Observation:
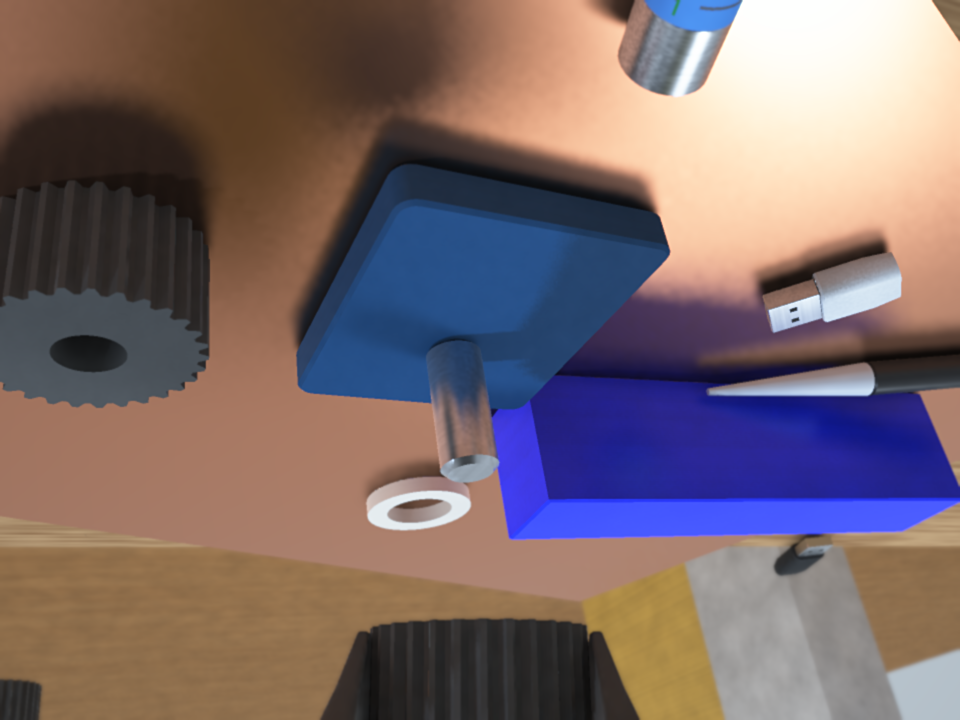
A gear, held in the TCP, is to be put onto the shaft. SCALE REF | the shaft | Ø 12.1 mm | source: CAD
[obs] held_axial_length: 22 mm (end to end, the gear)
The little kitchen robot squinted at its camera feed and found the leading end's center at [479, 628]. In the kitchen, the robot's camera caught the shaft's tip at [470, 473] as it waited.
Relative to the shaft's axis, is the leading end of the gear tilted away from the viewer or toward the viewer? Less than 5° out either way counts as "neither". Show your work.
If it were straight, the gear would be seen about 77° from end-on
It's seen about 85° from end-on
Its rear end leans 85 - 77 = 8° away from the viewer, so its leading end points toward the viewer
=> Toward
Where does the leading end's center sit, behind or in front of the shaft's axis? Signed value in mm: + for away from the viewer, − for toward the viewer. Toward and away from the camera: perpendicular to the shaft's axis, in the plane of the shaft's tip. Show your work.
Leading end at [479, 628], shaft at [470, 473]
Gap along the axis ≈ 31.1 mm
Pushed straight on, it lands at [457, 474]
Its miss has a component of 1.2 px toward the viewer
Scale that way ≈ 1.9 px/mm
Offset = 1.2 / 1.9 = 0.6 mm
=> -0.6
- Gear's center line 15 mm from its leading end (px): [479, 714]
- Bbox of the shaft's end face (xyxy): [448, 463, 493, 482]
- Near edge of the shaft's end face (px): [469, 464]
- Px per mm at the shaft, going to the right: 4.9
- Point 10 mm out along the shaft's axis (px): [477, 519]
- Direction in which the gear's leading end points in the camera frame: [-0.01, -0.93, 0.36]
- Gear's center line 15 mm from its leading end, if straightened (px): [490, 712]
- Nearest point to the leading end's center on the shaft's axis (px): [493, 626]
